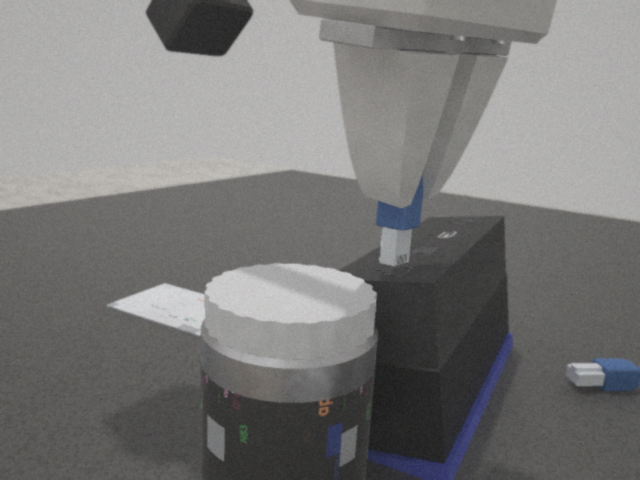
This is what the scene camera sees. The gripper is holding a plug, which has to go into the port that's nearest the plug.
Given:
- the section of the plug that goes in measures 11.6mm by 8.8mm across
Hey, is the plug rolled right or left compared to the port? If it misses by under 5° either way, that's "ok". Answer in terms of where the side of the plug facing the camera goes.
left

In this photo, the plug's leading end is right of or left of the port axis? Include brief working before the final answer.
Tip at (394, 262), port at (398, 271)
Gap along the axis ≈ 3.9 mm
Pushed straight in, it lands at (395, 271)
Its miss has a component of 3.7 px left
Scale that way ≈ 2.49 px/mm
Offset = 3.7 / 2.49 = 1.5 mm
So: left

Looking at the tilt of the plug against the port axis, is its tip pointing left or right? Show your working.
Tip at (394, 262)
20 mm back along its center line: (399, 213)
If it were straight, that would be at (390, 213)
The difference has a component of 8.1 px right
At about 2.56 px/mm, that's 8.1 / 2.56 = 3.2 mm
Its back end leans asin(3.2 / 20) = 9° that way, so its tip points left
So: left
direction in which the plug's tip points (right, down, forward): [-0.06, 0.97, 0.24]
